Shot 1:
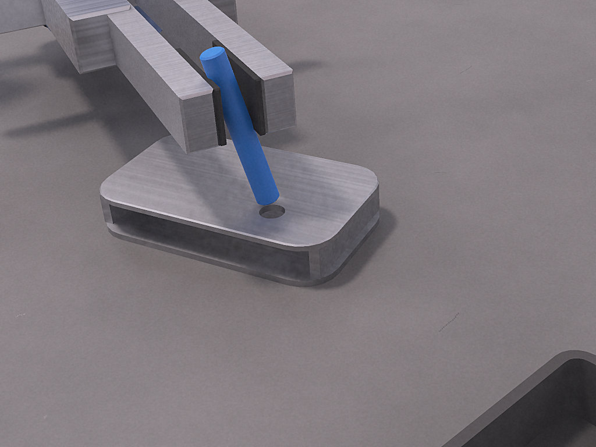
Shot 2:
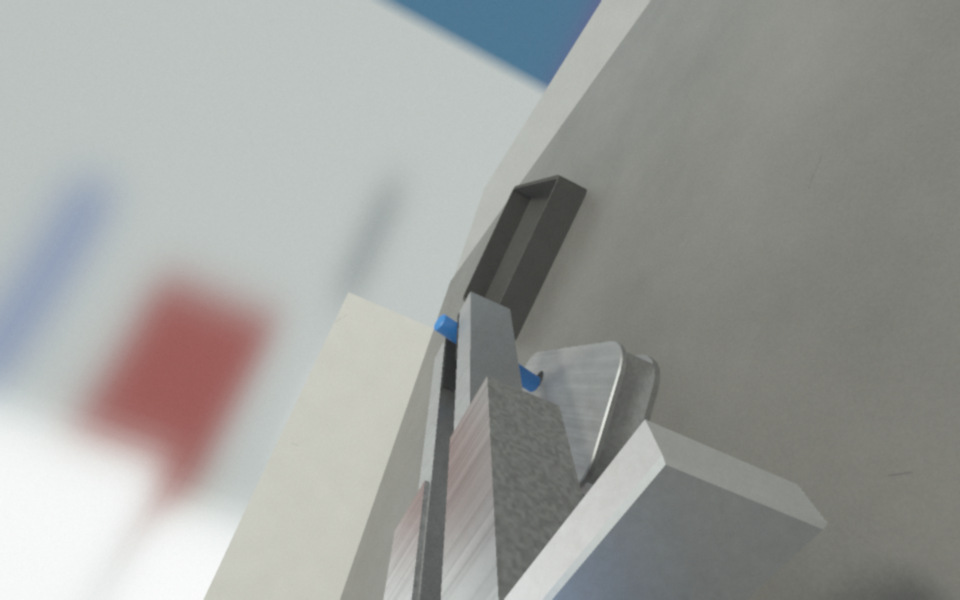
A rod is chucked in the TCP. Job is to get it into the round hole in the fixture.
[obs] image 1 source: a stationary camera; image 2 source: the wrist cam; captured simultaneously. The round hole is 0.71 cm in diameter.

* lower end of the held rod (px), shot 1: [268, 199]
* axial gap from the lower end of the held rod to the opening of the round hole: 2 mm
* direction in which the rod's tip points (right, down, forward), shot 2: [0.77, 0.54, 0.33]

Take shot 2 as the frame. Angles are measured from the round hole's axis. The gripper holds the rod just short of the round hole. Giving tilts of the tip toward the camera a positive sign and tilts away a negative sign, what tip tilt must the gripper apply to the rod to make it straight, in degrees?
+10°
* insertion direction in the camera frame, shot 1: [0.06, 0.84, 0.54]
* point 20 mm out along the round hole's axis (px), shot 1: [266, 145]
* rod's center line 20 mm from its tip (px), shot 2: [493, 357]
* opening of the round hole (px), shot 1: [272, 211]
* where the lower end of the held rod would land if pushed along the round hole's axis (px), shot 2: [539, 386]
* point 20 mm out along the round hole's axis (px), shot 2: [491, 359]

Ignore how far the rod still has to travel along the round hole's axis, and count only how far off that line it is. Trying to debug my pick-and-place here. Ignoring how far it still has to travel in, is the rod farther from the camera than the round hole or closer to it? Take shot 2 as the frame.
Closer

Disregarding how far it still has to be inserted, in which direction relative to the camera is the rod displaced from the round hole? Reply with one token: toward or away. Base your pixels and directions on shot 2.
toward

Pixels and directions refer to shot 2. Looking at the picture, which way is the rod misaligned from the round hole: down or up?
Down
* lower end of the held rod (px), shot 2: [534, 384]
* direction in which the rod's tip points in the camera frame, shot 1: [0.30, 0.79, 0.53]
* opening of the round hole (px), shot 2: [538, 379]
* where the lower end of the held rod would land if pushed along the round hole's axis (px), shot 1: [269, 204]

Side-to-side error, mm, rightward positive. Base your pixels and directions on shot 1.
-1 mm

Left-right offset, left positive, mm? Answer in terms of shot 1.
1 mm
